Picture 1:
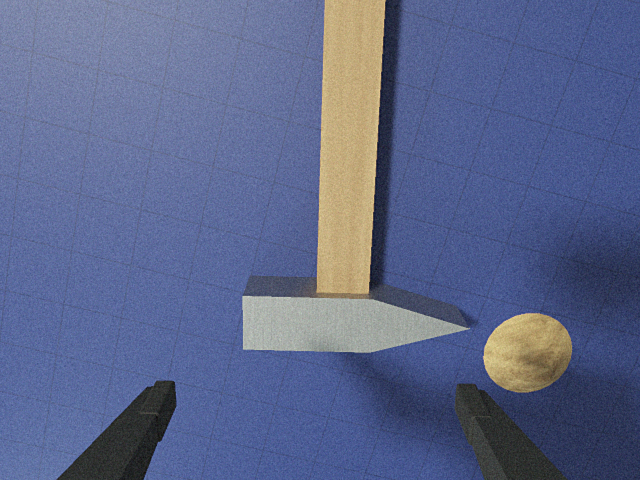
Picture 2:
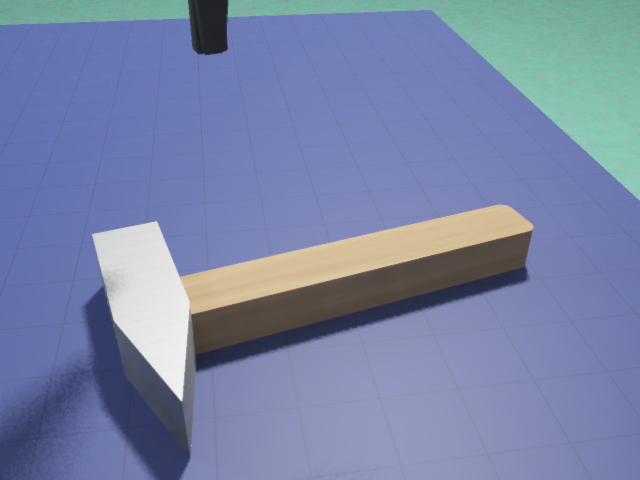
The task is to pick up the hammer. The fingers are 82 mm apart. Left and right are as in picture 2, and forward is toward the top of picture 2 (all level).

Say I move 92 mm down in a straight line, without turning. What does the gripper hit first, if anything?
Nothing
